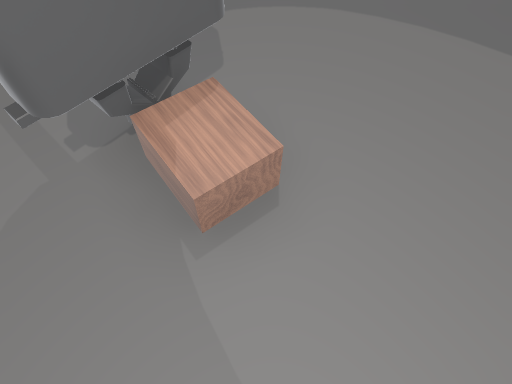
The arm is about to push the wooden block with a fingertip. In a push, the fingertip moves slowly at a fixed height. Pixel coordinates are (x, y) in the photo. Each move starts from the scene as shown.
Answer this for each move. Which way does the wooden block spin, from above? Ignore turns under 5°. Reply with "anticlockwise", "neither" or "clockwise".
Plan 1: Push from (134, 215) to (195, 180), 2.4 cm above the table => anticlockwise
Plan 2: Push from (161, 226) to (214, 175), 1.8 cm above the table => anticlockwise
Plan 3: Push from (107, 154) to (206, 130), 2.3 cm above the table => clockwise
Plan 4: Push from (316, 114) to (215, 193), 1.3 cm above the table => clockwise
